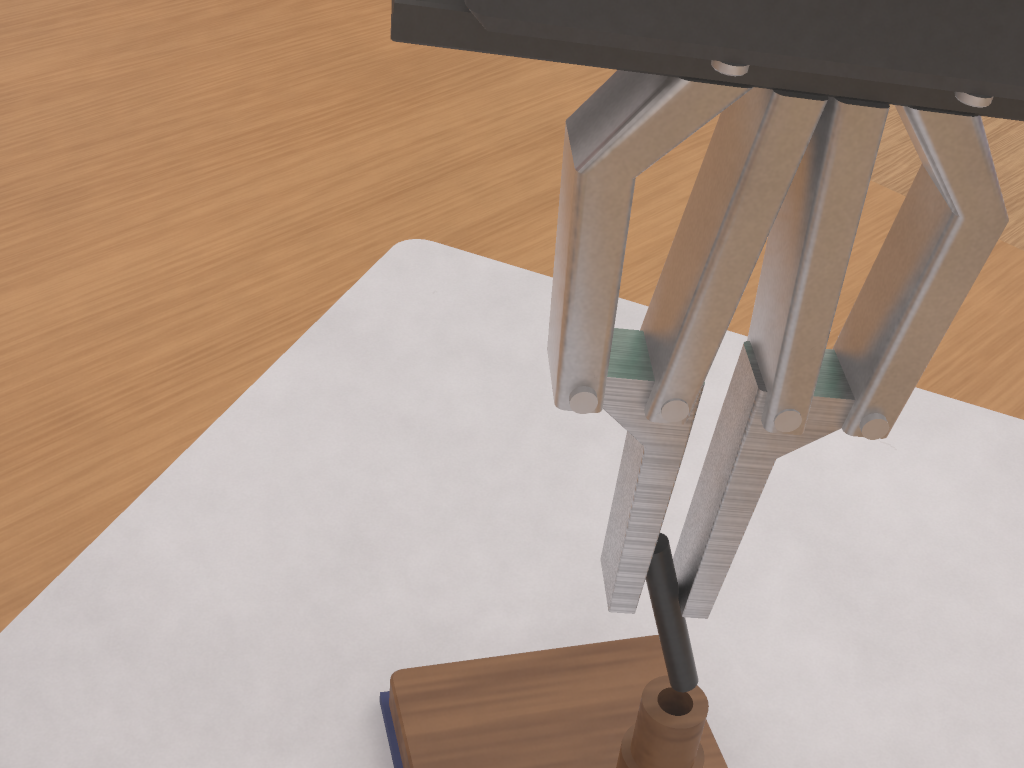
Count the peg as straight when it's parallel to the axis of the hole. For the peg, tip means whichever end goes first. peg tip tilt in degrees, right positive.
17
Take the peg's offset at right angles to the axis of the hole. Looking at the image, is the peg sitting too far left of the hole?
No
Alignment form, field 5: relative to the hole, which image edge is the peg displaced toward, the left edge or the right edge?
Right edge
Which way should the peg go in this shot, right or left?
It should go left.
